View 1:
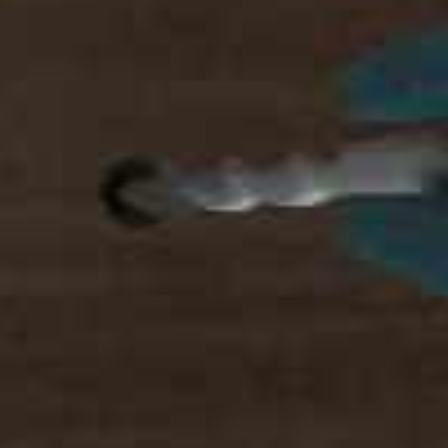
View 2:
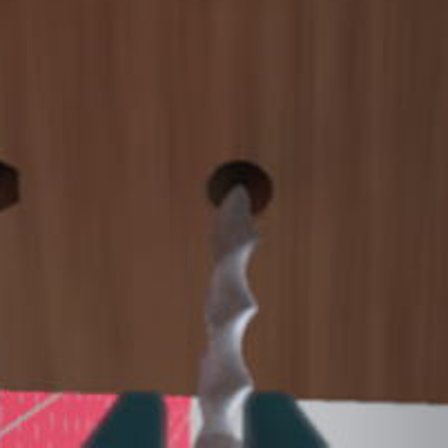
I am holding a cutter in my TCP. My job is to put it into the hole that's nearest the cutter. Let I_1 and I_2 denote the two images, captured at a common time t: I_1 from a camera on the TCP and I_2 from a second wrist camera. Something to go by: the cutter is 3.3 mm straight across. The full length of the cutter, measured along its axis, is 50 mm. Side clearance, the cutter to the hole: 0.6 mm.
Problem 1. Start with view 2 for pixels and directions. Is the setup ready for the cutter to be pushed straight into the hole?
Yes. It's lined up and straight, so guide it straight in.
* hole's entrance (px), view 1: (137, 193)
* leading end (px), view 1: (142, 192)
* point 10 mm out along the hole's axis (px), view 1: (206, 185)
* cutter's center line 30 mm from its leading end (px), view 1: (381, 169)
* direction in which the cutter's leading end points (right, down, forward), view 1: [-0.36, 0.05, 0.93]
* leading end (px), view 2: (239, 206)
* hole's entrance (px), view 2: (239, 191)
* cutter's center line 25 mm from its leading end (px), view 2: (221, 425)
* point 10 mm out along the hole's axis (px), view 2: (233, 268)
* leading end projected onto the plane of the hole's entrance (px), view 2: (239, 195)
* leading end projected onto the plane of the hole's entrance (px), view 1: (132, 193)
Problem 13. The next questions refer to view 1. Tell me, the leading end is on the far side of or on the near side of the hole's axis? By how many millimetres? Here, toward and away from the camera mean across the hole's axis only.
0 mm
